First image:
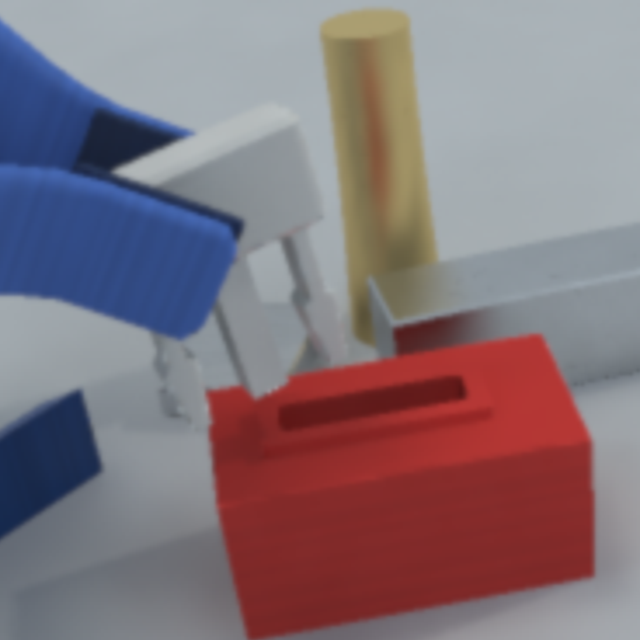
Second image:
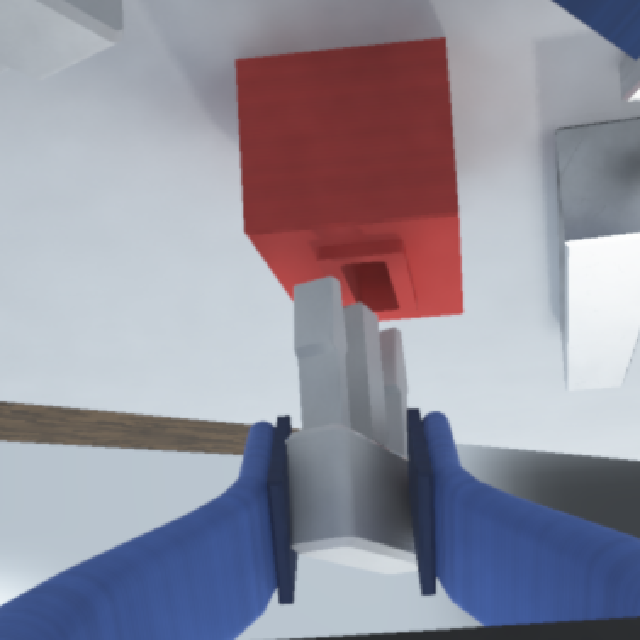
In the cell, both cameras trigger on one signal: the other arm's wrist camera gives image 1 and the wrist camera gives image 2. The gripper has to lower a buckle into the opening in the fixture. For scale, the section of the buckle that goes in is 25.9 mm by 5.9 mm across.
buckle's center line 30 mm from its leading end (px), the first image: (196, 191)
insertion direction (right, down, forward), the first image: [0.09, 0.74, 0.67]

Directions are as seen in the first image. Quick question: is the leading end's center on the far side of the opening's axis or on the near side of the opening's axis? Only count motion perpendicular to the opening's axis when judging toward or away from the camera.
near side

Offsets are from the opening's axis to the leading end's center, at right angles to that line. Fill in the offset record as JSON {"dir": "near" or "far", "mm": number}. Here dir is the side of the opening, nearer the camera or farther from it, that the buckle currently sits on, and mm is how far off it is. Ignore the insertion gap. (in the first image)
{"dir": "near", "mm": 2.4}
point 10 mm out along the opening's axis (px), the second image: (376, 351)
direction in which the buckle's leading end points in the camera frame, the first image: [0.23, 0.73, 0.65]
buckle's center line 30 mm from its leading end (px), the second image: (366, 518)
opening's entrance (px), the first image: (372, 402)
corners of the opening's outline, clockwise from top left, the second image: (338, 264), (385, 260), (400, 309), (360, 313)
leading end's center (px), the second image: (350, 311)
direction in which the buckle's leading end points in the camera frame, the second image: [-0.08, -0.97, 0.24]

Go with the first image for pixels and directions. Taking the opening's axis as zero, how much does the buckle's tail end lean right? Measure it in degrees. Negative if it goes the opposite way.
-8.0

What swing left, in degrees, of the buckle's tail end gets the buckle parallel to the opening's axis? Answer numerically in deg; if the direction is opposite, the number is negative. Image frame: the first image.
-8.0
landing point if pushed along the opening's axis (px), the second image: (347, 261)
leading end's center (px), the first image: (264, 384)
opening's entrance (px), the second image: (372, 289)

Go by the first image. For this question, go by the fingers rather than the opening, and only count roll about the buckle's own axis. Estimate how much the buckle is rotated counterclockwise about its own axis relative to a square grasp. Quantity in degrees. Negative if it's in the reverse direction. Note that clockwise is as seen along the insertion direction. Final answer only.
24.4

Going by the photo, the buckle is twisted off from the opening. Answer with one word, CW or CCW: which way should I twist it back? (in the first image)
CW
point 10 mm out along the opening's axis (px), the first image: (364, 341)
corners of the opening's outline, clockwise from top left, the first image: (275, 406), (460, 373), (470, 398), (280, 432)
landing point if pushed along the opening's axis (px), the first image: (272, 428)
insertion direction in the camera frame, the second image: [-0.07, -0.99, 0.11]

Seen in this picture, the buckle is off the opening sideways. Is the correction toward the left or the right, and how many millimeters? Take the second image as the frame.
Toward the right, 3.4 mm

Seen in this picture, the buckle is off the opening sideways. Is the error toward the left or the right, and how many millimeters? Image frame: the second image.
Toward the left, 3.4 mm

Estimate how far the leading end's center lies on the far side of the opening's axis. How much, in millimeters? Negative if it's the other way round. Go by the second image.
-14.1
